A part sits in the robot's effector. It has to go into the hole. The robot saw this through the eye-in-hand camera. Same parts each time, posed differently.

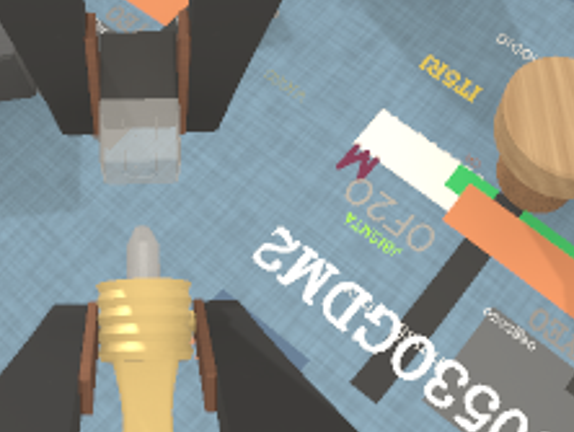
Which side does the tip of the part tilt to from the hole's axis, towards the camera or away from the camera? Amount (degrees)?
0 deg

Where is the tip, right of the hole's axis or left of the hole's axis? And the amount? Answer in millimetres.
0.0 mm

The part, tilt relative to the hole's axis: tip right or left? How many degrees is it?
0 deg

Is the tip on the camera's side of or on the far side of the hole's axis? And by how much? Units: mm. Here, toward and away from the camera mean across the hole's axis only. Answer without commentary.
0.0 mm

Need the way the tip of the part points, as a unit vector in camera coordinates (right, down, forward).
[-0.03, -0.96, 0.28]

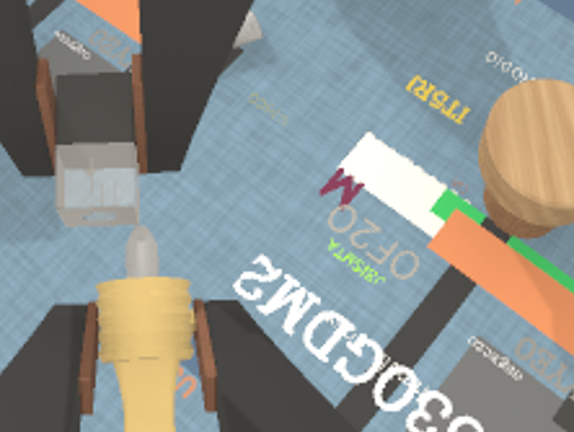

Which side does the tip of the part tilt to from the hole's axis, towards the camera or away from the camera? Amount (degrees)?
away, 1 deg

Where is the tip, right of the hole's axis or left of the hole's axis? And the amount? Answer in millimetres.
right, 7.9 mm

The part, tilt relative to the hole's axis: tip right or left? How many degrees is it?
left, 1 deg

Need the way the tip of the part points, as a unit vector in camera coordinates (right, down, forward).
[-0.05, -0.96, 0.29]

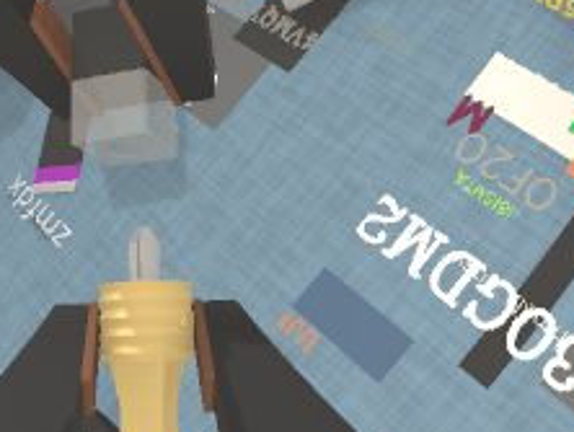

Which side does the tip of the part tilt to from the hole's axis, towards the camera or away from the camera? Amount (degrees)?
towards, 2 deg

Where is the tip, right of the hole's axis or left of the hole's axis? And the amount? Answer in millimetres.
right, 3.0 mm

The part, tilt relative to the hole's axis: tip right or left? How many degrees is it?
0 deg

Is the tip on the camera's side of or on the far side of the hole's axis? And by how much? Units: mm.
far side, 7.4 mm

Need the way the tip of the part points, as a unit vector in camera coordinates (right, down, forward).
[-0.03, -0.97, 0.24]

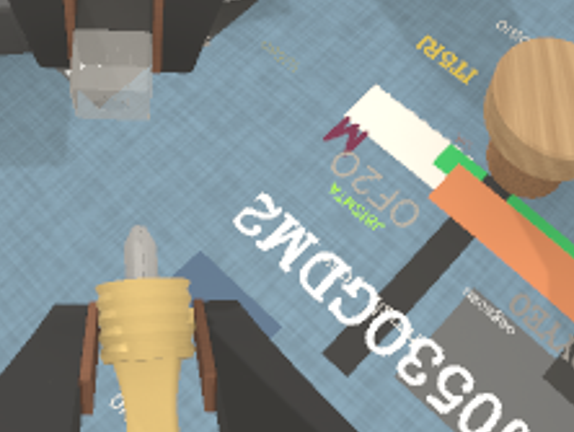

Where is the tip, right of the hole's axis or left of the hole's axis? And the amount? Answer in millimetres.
right, 6.7 mm

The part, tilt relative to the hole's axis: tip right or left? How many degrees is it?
left, 6 deg

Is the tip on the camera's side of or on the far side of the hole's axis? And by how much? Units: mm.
far side, 3.4 mm

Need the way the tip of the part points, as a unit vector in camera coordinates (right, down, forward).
[-0.07, -0.96, 0.27]
